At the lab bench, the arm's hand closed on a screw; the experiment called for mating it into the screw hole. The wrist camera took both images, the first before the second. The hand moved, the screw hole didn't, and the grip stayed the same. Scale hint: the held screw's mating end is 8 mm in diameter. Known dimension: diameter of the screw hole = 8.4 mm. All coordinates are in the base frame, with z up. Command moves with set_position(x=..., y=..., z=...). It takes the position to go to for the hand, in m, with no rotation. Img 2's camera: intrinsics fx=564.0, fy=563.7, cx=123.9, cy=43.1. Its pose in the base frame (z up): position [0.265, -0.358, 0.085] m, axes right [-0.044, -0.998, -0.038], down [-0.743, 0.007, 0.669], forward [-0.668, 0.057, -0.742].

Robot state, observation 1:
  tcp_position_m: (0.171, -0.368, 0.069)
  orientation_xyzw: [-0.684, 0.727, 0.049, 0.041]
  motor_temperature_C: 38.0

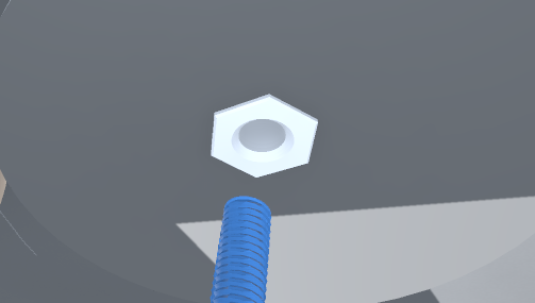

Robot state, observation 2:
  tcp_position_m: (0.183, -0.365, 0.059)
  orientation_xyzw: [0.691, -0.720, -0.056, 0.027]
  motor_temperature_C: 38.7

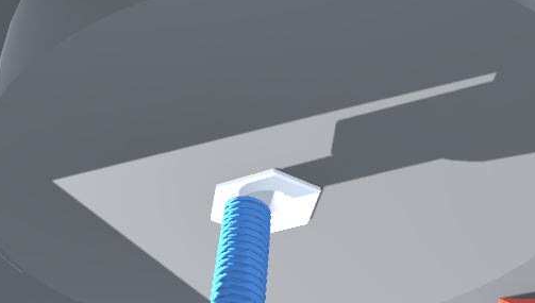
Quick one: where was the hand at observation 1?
(0.171, -0.368, 0.069)
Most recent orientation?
[0.691, -0.720, -0.056, 0.027]
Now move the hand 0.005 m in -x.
set_position(x=0.178, y=-0.365, z=0.059)
